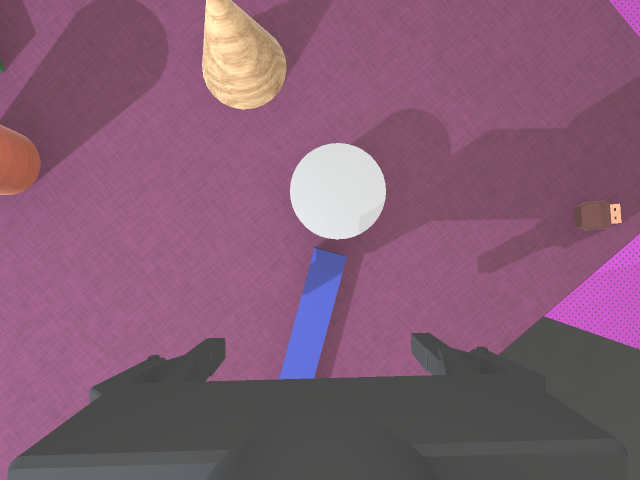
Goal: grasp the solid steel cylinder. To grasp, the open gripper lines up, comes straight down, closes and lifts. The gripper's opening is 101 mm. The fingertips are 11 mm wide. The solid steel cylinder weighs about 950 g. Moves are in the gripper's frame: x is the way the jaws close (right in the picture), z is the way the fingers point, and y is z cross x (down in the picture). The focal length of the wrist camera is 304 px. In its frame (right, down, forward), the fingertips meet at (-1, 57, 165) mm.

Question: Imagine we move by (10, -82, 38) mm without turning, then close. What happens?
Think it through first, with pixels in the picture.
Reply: Open fingertips: (255, 204) and (406, 201)
Their height above the table: 21 mm
Way in: clear.
The fingers overlap it by 33 mm from their tips.
Width at the pads: 53 mm
Once gripped, the pads press on it head-on.
Weight: about 950 g
Center of mass: (335, 197), 3 mm horizontally from the middle of where it's gripped
The pads can hold that.
Answer: It's held firmly, and lifts cleanly.

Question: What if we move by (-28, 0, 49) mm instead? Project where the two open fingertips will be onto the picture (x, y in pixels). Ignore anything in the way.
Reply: (206, 323) and (350, 320)

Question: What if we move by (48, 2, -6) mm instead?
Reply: (314, 353) and (506, 348)

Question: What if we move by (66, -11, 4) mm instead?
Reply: (345, 323) and (525, 318)

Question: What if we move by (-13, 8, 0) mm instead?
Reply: (201, 364) and (388, 359)

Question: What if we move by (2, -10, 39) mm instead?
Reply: (246, 311) and (396, 308)

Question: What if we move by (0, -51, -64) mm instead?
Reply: (163, 265) and (468, 258)

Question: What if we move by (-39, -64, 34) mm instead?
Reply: (178, 232) and (334, 229)
